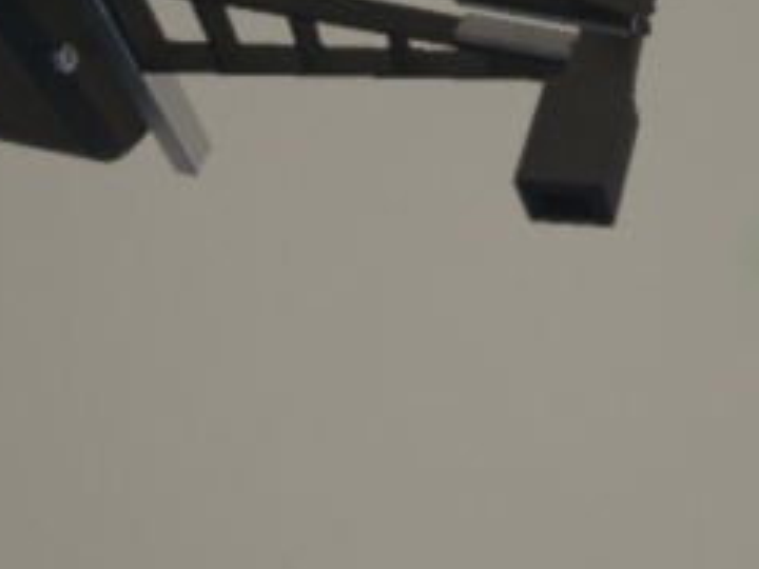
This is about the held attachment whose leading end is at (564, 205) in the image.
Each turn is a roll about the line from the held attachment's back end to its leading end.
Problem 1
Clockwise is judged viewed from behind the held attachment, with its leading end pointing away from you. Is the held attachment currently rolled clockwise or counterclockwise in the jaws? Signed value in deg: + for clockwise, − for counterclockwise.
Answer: 14

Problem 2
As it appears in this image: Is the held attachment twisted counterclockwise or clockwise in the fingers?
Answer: Counterclockwise

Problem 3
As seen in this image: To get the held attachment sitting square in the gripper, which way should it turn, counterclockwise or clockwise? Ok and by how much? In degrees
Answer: 14° clockwise
